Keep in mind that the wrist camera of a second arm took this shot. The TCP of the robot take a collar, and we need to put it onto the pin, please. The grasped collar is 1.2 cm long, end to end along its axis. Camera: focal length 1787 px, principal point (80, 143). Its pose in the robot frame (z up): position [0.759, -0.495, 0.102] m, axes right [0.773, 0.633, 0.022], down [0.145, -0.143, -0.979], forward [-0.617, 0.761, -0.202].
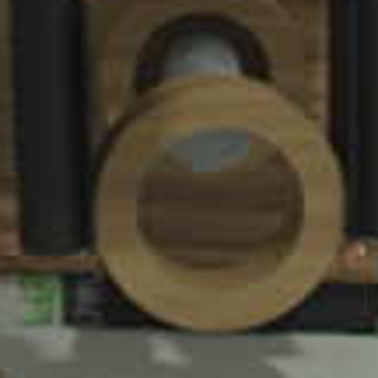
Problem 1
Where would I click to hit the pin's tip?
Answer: (208, 129)

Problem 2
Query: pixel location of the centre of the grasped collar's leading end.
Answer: (209, 191)

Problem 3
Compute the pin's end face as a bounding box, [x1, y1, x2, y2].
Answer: [169, 90, 247, 167]

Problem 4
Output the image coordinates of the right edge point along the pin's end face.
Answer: (247, 129)

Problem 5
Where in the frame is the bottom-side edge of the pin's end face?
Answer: (207, 167)

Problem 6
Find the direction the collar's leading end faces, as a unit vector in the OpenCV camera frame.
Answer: [-0.06, -0.20, 0.98]

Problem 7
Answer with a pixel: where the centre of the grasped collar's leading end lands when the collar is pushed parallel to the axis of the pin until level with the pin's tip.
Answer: (209, 186)

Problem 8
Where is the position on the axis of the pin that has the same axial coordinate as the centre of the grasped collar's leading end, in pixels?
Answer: (209, 134)

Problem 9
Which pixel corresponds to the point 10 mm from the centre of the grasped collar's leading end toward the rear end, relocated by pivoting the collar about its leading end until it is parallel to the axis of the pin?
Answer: (211, 207)

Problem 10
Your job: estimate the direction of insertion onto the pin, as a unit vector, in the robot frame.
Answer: [-0.60, 0.80, 0.00]

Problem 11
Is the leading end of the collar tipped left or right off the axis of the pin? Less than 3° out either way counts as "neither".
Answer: left

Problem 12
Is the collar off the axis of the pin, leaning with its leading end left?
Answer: yes

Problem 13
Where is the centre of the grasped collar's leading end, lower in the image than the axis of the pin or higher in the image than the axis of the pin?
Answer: lower

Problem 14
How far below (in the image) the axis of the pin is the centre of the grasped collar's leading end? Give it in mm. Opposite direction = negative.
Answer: 8.7

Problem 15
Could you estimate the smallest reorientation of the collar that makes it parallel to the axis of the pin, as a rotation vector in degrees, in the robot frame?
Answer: [0, 0, -6]
